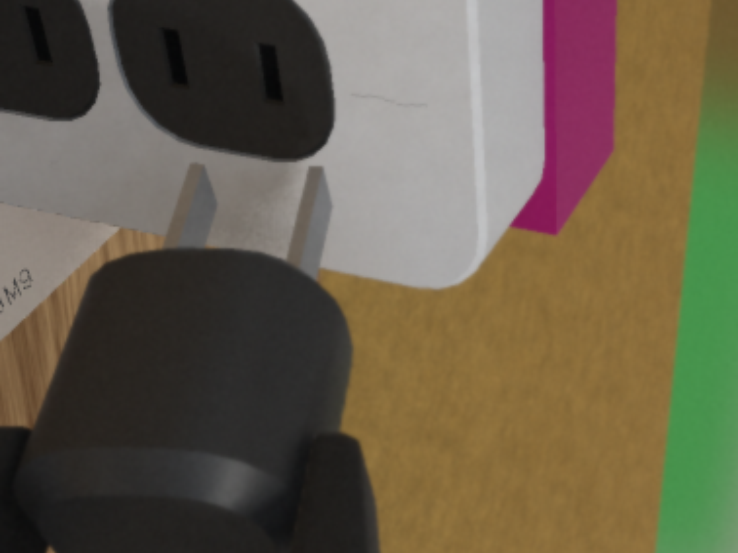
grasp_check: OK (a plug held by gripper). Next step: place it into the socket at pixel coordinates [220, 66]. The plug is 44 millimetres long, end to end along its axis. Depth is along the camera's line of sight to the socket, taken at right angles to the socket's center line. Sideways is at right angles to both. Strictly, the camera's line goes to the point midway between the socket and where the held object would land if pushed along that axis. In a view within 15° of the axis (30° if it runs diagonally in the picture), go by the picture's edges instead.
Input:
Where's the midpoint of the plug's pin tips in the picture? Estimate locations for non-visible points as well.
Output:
[263, 182]
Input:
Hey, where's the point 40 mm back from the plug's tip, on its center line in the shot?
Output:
[173, 511]
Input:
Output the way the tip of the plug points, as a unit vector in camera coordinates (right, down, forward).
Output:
[0.01, -0.77, 0.64]
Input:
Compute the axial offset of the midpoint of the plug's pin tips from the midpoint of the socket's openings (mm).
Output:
13.0 mm
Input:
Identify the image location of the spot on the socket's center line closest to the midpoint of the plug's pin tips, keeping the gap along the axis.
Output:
[154, 113]
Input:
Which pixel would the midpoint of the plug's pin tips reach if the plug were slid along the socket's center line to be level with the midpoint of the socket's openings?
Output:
[321, 130]
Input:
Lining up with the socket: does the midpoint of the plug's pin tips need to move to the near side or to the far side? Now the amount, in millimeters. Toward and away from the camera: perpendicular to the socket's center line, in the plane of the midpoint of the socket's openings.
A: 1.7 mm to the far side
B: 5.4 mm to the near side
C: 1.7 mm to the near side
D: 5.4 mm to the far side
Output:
D
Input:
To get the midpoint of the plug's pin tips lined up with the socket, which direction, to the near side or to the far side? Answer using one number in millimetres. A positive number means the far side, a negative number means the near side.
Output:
5.4
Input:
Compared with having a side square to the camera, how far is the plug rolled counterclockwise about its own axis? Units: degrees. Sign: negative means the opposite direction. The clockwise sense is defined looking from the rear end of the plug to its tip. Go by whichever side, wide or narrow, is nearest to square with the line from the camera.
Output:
22
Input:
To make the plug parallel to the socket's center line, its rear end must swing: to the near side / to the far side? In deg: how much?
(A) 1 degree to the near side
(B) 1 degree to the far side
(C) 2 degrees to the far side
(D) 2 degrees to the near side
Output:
C
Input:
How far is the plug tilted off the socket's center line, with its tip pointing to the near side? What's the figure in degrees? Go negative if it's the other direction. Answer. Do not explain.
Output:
-2
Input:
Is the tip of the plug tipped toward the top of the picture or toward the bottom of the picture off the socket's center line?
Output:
up
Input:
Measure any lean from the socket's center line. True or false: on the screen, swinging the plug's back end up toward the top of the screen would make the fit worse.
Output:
False
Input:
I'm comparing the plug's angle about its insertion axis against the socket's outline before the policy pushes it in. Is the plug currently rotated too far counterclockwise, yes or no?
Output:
No.
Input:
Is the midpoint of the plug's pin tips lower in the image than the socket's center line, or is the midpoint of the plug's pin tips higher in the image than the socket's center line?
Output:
lower
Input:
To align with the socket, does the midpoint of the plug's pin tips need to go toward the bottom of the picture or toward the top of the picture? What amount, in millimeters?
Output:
up, 12.7 mm
